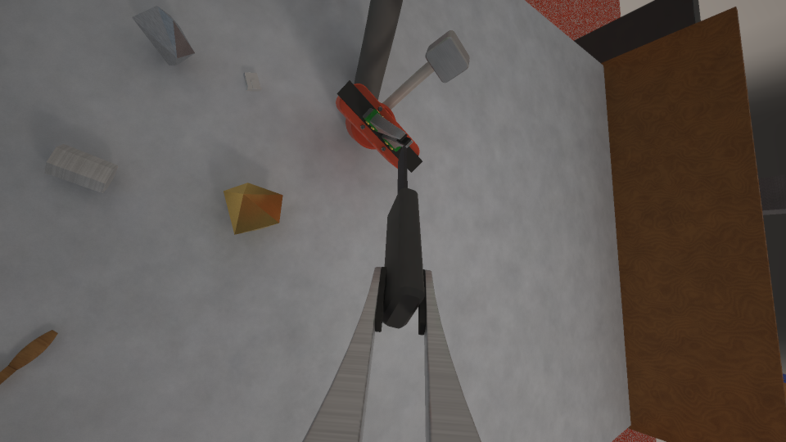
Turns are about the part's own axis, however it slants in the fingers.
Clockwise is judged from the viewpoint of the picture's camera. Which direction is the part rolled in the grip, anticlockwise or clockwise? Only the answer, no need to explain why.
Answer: Clockwise
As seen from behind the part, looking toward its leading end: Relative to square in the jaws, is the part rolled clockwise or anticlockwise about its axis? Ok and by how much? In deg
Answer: Clockwise, 19°
